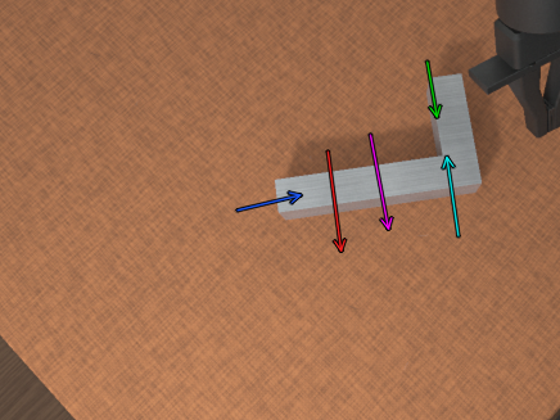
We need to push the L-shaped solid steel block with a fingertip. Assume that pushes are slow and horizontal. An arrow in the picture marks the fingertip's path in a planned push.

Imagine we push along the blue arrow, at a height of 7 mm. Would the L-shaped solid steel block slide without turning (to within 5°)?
Yes.
